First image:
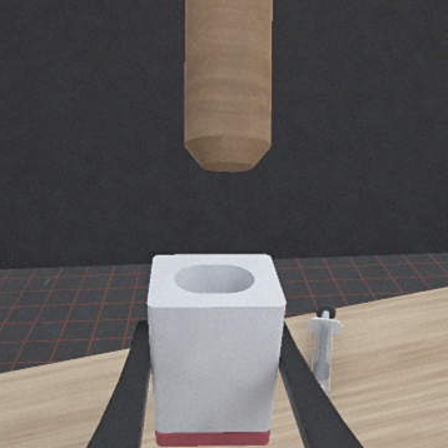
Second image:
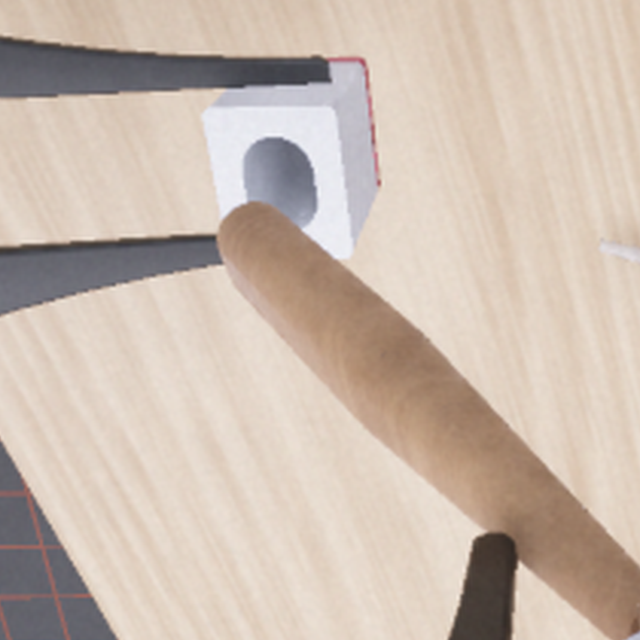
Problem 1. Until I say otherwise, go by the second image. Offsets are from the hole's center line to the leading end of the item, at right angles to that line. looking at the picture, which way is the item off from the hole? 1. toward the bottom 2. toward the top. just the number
1

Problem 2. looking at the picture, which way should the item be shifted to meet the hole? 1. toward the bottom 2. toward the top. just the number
2

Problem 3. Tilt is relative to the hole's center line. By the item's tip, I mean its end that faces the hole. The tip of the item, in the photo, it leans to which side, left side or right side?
left

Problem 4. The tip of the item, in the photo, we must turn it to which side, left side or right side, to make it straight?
right

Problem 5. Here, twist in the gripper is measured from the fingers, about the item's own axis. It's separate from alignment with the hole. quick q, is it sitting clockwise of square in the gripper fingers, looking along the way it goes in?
no

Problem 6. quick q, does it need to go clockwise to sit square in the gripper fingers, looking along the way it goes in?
yes

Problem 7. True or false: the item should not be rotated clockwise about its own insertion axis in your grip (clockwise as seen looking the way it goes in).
False

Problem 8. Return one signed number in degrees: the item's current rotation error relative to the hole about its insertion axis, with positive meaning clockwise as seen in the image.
-9.2

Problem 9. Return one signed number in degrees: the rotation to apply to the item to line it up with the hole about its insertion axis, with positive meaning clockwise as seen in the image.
9.2

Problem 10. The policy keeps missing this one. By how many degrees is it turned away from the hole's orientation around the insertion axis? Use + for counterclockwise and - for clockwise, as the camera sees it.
9.2°
